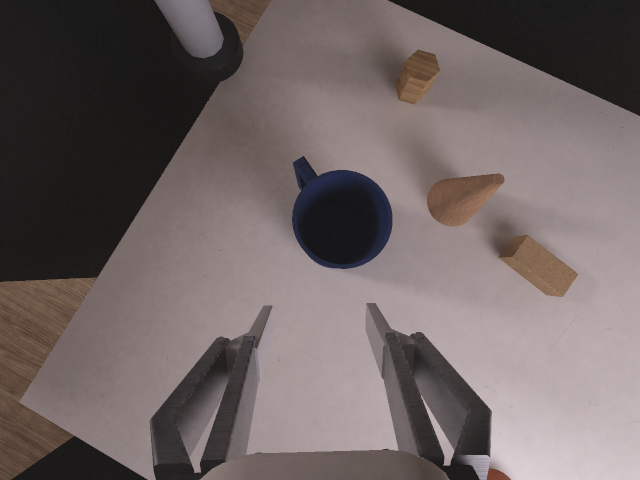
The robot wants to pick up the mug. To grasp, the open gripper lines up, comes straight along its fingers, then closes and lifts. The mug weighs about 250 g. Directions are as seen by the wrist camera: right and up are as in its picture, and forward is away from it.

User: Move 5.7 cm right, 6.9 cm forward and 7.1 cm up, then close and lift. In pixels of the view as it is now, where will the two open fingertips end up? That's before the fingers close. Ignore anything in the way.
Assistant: [344, 224] and [409, 223]

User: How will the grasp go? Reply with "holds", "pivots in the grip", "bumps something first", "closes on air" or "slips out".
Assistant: holds
